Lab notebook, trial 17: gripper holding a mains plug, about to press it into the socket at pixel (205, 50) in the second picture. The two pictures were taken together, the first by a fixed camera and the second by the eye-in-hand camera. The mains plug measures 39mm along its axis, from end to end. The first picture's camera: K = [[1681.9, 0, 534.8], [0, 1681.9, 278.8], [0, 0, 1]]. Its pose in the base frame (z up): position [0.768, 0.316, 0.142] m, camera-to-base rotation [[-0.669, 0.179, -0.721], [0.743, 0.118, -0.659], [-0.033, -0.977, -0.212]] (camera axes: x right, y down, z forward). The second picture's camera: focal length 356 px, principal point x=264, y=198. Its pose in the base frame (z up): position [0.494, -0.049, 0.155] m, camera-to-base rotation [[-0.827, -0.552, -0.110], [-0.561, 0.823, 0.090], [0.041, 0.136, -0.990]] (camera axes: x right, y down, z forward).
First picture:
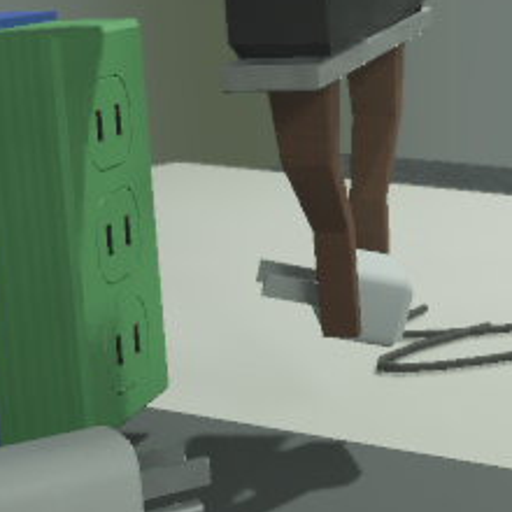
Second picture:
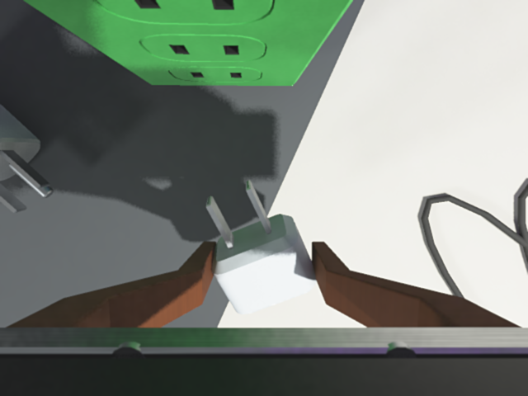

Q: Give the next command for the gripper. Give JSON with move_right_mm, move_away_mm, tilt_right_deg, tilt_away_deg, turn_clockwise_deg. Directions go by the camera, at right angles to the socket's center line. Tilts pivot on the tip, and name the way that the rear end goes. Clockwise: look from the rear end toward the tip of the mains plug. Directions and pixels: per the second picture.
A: {"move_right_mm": -5.3, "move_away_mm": -12.0, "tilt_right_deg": -25, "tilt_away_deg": -15, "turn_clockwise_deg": 2}
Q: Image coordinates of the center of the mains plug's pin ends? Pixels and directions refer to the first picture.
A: x=260, y=277
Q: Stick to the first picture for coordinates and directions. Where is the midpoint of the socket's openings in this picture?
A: x=118, y=235
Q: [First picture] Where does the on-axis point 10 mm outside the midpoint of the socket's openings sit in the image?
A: x=154, y=235
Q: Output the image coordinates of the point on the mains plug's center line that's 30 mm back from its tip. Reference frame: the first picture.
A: x=368, y=296
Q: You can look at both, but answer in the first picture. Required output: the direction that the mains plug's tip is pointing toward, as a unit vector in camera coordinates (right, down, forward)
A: [-0.93, -0.18, -0.32]
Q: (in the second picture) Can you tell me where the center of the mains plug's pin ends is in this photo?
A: x=228, y=192
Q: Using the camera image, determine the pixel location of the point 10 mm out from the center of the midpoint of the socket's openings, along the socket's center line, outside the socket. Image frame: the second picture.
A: x=206, y=91
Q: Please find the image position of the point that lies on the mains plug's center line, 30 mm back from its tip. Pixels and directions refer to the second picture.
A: x=266, y=268
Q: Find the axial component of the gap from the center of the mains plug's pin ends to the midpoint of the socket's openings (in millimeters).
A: 37 mm
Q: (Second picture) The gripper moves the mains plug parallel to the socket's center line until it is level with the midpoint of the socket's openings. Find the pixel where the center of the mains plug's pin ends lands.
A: x=226, y=62
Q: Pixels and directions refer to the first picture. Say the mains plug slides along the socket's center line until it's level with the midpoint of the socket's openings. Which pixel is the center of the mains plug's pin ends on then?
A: x=128, y=277
